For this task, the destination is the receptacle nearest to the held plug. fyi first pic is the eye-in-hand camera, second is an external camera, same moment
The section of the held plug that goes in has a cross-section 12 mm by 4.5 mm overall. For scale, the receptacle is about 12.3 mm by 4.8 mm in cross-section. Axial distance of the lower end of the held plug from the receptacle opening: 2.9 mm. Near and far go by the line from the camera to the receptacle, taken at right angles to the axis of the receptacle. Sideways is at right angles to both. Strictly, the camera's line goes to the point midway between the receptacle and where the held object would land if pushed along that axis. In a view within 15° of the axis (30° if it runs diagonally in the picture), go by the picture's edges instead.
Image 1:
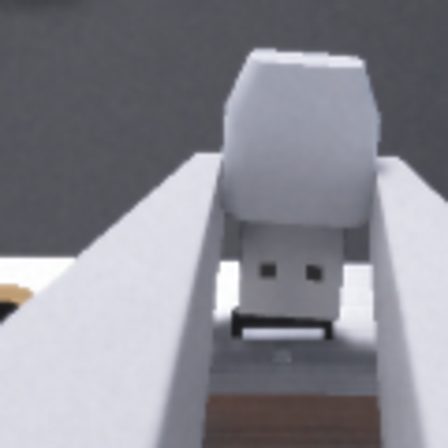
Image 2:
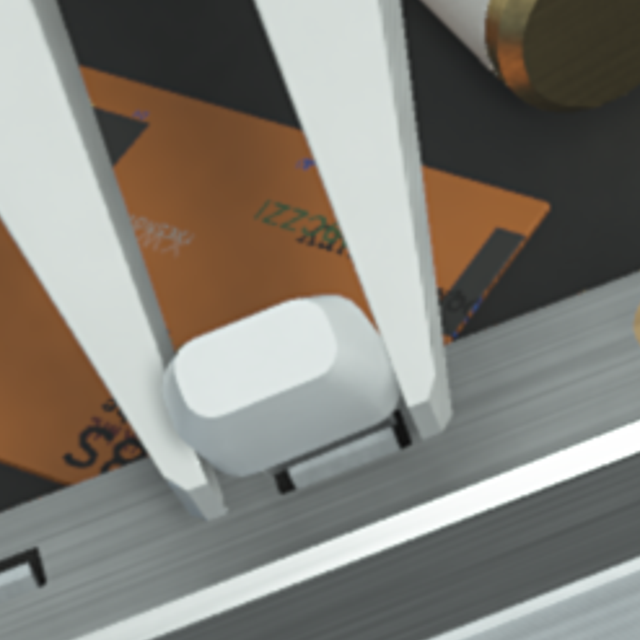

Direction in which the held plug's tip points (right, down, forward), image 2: [-0.02, 0.22, 0.97]
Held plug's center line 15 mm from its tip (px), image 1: (297, 188)
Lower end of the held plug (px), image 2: (323, 427)

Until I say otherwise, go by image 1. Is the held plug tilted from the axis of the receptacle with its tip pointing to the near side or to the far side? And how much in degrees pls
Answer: 30° to the near side

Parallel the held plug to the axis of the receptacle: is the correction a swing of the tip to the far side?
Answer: Yes
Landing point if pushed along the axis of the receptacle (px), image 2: (332, 448)
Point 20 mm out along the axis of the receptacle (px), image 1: (284, 206)
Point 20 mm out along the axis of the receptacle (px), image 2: (274, 302)
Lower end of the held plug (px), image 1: (287, 311)

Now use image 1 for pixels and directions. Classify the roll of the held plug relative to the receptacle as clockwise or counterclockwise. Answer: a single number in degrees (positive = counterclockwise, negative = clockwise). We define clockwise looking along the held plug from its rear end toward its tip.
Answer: 0
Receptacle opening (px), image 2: (340, 451)

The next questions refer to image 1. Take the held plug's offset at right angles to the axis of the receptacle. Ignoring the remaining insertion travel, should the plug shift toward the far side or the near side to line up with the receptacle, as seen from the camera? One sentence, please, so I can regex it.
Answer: It should shift toward the far side.

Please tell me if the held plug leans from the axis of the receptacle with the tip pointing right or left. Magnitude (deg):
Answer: 3° left
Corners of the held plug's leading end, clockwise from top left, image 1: (236, 301), (338, 307), (339, 321), (235, 315)
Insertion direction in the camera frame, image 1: [-0.03, 0.69, 0.72]
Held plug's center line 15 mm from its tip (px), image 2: (291, 394)
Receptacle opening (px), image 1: (282, 322)
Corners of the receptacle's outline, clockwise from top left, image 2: (267, 458), (400, 407), (413, 445), (280, 496)
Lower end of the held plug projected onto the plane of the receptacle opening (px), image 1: (287, 327)

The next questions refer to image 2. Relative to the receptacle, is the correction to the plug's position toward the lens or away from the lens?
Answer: Toward the lens

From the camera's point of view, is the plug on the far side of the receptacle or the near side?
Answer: The far side
